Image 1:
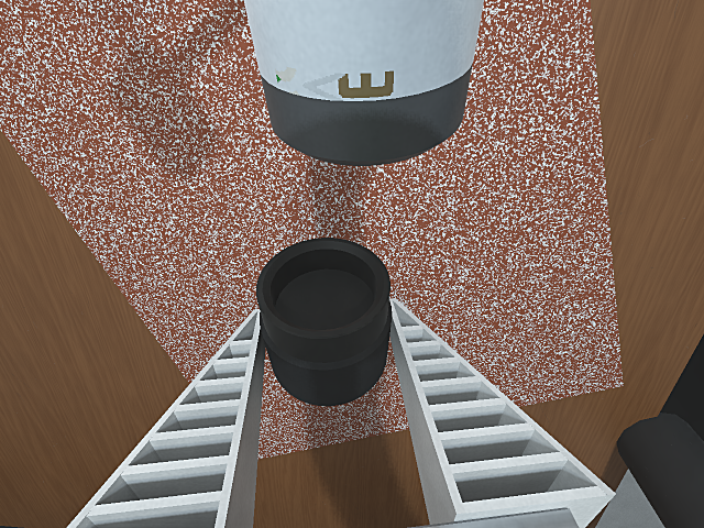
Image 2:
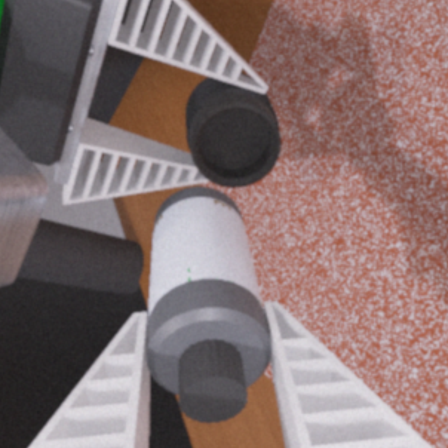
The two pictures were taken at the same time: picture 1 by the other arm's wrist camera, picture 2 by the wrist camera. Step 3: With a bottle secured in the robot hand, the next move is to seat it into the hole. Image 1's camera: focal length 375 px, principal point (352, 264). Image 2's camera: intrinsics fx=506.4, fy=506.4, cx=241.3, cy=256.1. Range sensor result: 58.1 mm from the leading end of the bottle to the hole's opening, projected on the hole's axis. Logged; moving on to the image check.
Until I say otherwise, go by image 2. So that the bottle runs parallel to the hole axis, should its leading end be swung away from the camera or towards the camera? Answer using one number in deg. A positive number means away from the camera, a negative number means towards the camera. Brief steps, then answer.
Leading end at (198, 223)
50 mm back along its center line: (206, 313)
If it were straight, that would be at (206, 320)
The difference has a component of 6.7 px towards the camera
At about 2.64 px/mm, that's 6.7 / 2.64 = 2.5 mm
Its rear end leans asin(2.5 / 50) = 3° that way, so its leading end points away from the camera
Final answer: -3
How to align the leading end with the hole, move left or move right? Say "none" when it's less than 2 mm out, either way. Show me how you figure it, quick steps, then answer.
Leading end at (198, 223), hole at (236, 148)
Gap along the axis ≈ 58.1 mm
Pushed straight in, it lands at (193, 153)
Its miss has a component of 43.3 px left
Scale that way ≈ 2.22 px/mm
Offset = 43.3 / 2.22 = 19.5 mm
Final answer: Right
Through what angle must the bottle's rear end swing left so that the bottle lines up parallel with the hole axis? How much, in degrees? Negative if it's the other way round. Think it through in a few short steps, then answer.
Leading end at (198, 223)
50 mm back along its center line: (206, 313)
If it were straight, that would be at (206, 320)
The difference has a component of 1.6 px right
At about 3.6 px/mm, that's 1.6 / 3.6 = 0.4 mm
Its rear end leans asin(0.4 / 50) = 0° that way
Final answer: 0
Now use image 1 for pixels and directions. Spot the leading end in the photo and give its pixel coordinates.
(366, 121)
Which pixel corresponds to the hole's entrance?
(323, 281)
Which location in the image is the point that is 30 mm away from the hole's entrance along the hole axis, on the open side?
(316, 201)
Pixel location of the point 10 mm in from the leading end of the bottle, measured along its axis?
(364, 57)
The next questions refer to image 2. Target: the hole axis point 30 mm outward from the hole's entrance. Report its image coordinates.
(243, 179)
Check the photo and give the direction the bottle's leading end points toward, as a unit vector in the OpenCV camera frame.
[-0.11, -0.55, 0.83]
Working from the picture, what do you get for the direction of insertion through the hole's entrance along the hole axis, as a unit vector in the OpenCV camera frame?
[-0.11, -0.59, 0.80]
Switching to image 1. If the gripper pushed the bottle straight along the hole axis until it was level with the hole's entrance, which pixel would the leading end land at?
(361, 323)
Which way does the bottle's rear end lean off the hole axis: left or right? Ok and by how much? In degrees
3 degrees left
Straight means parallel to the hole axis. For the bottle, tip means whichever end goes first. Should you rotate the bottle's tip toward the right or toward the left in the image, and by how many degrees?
Toward the left, 3°
